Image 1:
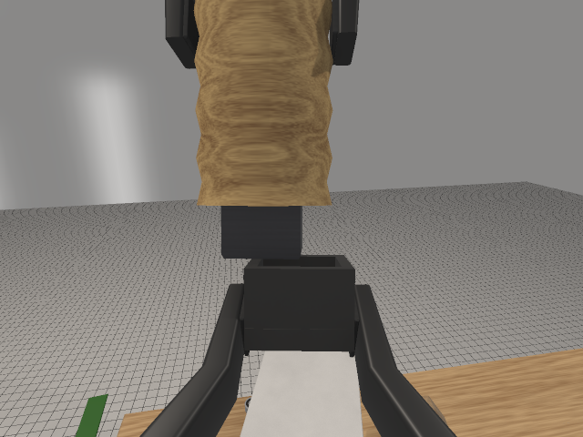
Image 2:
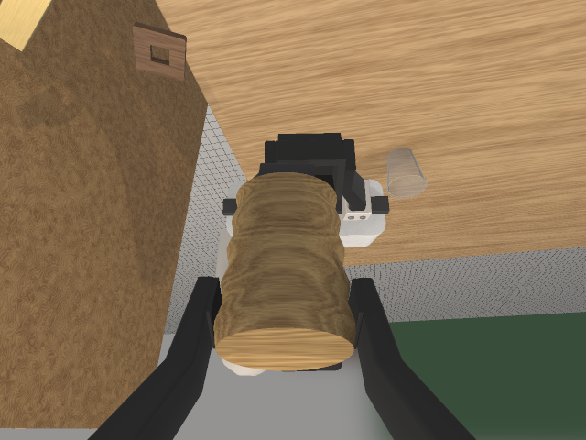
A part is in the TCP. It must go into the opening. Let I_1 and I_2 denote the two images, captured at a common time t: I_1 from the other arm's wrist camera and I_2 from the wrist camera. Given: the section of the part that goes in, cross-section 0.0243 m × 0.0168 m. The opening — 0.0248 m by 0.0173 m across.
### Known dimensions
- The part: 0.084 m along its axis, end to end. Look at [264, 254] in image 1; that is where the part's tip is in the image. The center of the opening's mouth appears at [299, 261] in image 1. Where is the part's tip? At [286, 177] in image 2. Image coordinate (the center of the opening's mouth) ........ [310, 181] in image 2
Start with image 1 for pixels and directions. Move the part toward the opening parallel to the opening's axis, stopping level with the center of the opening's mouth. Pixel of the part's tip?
[264, 258]

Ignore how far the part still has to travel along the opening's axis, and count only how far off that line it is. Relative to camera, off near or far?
Far

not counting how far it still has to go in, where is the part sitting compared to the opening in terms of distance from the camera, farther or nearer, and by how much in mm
farther, 4.1 mm

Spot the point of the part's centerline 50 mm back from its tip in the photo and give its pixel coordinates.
[264, 100]

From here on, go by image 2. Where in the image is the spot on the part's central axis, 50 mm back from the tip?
[285, 260]

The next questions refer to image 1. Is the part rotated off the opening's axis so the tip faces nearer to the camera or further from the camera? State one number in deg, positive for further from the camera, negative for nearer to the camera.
0

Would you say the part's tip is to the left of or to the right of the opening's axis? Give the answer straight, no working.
left

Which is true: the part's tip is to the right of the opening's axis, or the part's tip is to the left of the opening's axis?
left

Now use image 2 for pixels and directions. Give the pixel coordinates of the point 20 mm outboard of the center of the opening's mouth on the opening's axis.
[312, 209]

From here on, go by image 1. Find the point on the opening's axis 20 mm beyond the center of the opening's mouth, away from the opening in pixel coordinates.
[299, 198]

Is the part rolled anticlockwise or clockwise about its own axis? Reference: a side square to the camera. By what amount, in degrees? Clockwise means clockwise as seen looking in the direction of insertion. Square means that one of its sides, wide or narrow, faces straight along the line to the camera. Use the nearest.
clockwise, 8°

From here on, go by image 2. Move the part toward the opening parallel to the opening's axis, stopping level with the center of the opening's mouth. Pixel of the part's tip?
[286, 175]

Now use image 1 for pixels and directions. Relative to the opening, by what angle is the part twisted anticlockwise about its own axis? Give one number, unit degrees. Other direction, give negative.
-2

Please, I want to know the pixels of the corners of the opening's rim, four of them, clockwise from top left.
[263, 256], [335, 256], [341, 266], [257, 266]

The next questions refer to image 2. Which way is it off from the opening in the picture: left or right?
Left

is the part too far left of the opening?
yes

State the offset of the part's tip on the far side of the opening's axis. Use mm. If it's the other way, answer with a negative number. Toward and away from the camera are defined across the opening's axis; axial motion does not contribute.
-3.7

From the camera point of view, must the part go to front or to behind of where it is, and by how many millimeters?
To behind, 3.7 mm
